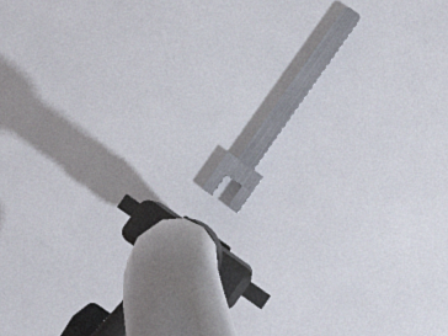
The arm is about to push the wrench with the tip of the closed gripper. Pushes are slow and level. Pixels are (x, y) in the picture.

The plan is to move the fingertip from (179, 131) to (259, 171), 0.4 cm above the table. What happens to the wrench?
It slides, and turns counterclockwise by about 20° (seen from above).
